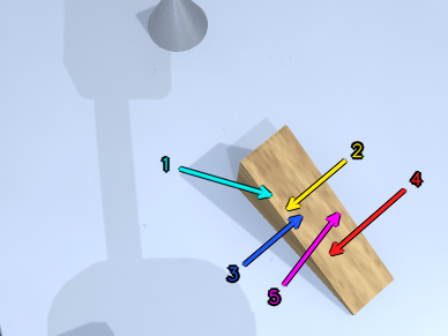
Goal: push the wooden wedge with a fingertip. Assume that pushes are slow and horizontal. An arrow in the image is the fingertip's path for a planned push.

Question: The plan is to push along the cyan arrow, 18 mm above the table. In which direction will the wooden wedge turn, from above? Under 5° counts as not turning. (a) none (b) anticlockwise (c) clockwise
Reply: c
